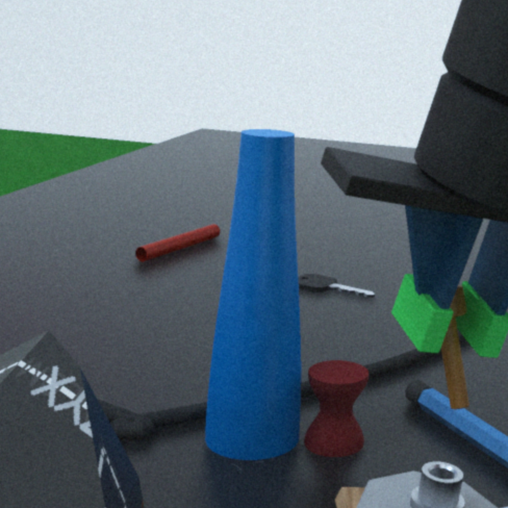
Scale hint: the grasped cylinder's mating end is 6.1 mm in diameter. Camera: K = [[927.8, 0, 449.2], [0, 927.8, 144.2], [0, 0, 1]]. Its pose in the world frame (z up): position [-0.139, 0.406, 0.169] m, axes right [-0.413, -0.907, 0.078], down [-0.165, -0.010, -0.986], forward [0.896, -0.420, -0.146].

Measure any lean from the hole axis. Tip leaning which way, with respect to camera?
Toward the camera.
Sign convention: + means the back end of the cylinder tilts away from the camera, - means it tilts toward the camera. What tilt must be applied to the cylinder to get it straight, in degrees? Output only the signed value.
-11.6
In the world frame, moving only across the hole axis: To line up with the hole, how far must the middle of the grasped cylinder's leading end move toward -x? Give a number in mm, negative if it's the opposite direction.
-1.7
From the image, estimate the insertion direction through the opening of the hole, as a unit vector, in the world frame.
[0.01, 0.09, -1.00]
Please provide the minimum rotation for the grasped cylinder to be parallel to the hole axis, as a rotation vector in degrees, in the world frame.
[12, -19, -2]
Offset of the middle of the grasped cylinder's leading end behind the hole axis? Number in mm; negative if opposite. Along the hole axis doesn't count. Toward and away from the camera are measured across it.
-0.9
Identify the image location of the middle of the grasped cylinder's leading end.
[460, 407]
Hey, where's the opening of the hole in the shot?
[442, 471]
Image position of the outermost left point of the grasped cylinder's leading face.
[450, 408]
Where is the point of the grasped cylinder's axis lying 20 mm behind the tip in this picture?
[450, 344]
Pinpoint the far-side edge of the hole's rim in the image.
[443, 466]
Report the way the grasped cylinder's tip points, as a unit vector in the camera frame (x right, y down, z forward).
[0.16, 0.98, -0.10]
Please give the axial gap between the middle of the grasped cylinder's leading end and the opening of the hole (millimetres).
22.8 mm
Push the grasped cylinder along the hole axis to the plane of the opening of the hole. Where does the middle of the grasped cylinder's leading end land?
[448, 474]
